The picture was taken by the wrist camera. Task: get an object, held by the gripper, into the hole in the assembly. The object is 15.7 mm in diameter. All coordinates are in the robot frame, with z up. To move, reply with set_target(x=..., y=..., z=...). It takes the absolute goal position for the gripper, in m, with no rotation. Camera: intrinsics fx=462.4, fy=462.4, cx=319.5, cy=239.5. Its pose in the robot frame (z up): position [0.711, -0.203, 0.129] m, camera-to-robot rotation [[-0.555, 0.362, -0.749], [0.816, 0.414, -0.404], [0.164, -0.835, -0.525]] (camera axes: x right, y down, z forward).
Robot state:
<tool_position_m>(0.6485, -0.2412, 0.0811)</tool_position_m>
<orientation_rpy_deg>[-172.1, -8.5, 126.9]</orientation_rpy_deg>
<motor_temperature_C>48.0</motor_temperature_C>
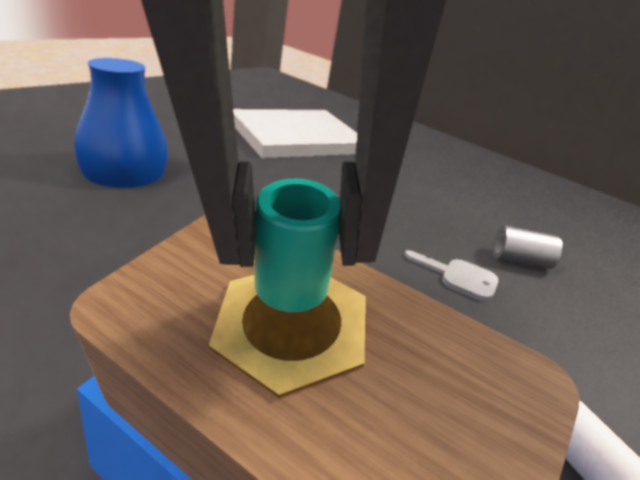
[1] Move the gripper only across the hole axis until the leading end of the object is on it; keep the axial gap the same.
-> set_target(x=0.6536, y=-0.2369, z=0.0802)
